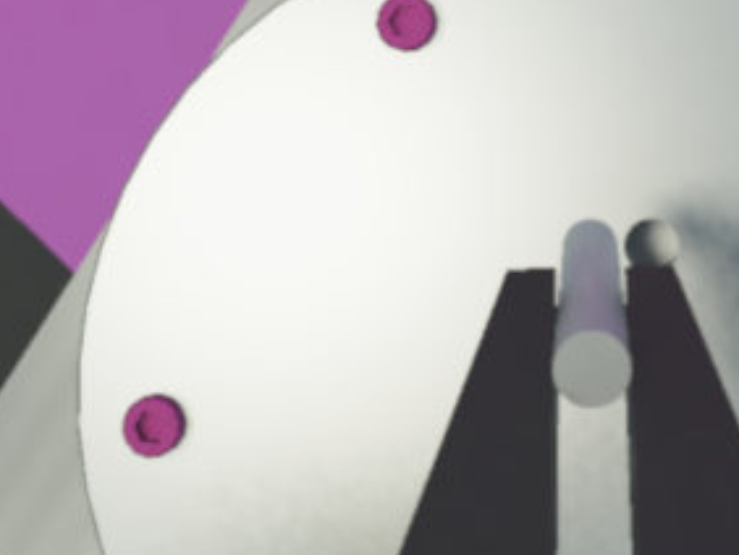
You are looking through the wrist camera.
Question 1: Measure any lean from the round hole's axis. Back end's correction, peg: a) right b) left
b

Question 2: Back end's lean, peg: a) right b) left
a

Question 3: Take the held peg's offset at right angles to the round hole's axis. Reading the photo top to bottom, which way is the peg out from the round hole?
Toward the top

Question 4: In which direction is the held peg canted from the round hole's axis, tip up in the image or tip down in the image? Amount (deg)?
7° up

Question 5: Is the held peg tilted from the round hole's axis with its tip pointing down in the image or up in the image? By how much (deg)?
7° up

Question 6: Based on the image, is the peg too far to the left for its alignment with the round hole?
Yes

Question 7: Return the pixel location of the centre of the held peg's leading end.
(590, 246)

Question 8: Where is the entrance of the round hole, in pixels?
(651, 246)

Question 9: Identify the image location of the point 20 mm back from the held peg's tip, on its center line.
(590, 302)

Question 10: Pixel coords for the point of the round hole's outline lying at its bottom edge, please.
(651, 274)

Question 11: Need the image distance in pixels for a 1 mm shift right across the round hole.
10.9

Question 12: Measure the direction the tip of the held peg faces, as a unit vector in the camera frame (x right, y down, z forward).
[-0.01, 0.00, 1.00]

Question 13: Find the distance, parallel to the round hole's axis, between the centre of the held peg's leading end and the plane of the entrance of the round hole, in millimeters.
Hard to tell when looking along the axis: roughly 18 to 34 mm. A side view would settle it.

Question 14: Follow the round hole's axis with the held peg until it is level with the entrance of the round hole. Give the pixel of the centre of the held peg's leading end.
(608, 230)

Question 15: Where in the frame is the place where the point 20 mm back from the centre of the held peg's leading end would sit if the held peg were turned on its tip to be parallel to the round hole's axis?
(568, 264)

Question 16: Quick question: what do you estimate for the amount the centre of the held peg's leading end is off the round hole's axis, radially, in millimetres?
4
